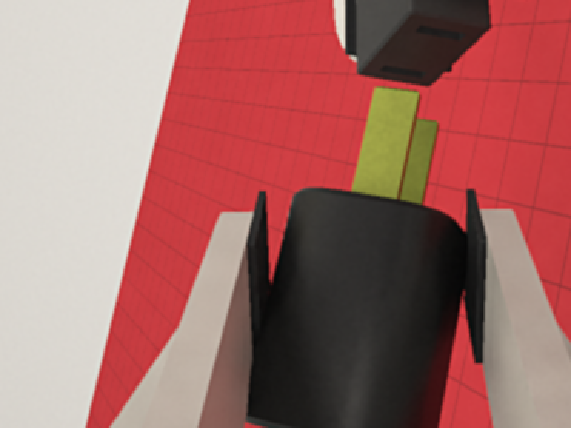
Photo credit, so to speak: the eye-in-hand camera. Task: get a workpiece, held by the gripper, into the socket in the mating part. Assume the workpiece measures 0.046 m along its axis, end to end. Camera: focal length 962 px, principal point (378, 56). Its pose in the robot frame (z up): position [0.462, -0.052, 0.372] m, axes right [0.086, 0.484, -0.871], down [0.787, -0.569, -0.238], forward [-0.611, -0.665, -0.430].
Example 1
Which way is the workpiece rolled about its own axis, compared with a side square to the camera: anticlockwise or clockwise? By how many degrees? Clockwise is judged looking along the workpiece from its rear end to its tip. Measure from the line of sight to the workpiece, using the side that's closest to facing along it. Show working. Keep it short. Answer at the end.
Across its tip, its midline runs from (388, 101) to (430, 107)
Square to the camera, that would run from (387, 99) to (430, 109)
So it's rolled about 17° anticlockwise
=> anticlockwise, 17 deg
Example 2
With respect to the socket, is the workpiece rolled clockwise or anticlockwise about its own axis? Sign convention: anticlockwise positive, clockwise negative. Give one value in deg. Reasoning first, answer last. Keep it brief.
Across its tip, its midline runs from (388, 101) to (430, 107)
Matched to the socket, that would run from (389, 98) to (428, 111)
So it's rolled about 36° anticlockwise
=> +36
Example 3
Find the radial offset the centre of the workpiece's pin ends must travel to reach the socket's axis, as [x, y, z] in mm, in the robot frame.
[0.8, 4.2, 0.4]
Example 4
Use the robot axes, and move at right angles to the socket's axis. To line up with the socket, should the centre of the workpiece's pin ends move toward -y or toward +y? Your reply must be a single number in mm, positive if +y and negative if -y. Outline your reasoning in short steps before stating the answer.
Move to the right ≈ 2.0 mm, along [0.08, 0.53, -0.85]
Move away from the viewer ≈ -3.8 mm, along [-0.18, -0.83, -0.53]
y: 2.0 × 0.53 + -3.8 × -0.83 = 4.2 mm
=> +4.2
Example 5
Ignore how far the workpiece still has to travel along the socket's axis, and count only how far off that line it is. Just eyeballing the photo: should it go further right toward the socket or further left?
It should go further right.
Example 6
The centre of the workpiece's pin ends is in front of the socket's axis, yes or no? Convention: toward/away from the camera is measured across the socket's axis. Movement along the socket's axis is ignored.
no
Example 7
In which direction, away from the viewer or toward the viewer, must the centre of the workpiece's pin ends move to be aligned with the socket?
toward
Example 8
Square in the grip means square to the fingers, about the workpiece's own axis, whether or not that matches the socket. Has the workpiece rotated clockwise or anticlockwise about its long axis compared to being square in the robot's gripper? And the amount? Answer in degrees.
anticlockwise, 16 deg
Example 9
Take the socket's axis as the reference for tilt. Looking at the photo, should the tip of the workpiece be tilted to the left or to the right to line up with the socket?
To the left.
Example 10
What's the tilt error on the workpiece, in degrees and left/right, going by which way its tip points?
13° right
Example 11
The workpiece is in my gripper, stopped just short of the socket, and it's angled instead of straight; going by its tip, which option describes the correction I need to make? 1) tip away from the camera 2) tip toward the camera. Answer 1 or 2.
1
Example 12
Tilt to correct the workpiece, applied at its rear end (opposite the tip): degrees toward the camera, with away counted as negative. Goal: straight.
7°
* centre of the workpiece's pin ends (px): (409, 104)
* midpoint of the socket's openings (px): (421, 53)
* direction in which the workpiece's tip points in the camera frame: [0.21, -0.92, 0.33]
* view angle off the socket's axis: 63 deg
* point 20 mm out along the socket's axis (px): (426, 187)
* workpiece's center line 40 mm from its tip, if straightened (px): (418, 399)
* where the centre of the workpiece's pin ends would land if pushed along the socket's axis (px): (407, 65)
